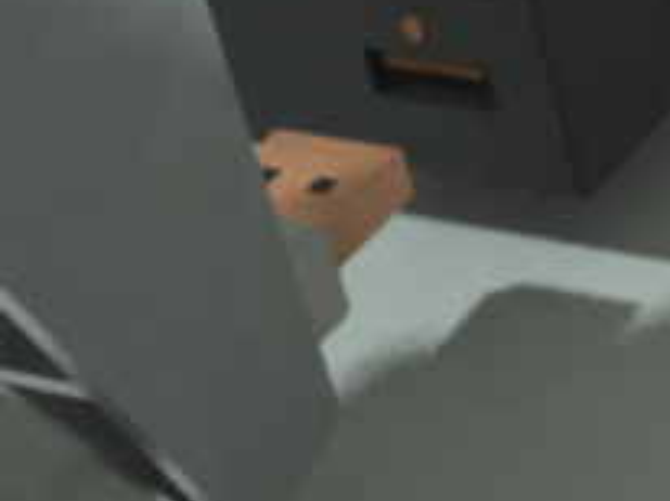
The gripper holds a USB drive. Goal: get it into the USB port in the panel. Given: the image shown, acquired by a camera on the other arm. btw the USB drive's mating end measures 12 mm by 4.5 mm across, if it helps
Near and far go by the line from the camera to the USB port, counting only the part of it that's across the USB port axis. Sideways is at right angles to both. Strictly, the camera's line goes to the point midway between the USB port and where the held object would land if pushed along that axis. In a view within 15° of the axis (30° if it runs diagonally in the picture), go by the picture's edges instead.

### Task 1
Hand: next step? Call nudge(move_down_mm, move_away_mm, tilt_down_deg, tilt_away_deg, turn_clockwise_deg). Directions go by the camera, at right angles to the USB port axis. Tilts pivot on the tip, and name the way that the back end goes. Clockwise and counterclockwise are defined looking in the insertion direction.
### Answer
nudge(0.0, -0.1, 0, 0, 0)
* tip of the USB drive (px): [346, 160]
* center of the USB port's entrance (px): [430, 80]
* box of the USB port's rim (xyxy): [361, 46, 499, 114]
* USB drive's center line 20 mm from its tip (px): [178, 322]
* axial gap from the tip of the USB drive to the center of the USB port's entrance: 11.0 mm
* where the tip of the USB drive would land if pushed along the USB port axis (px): [429, 81]
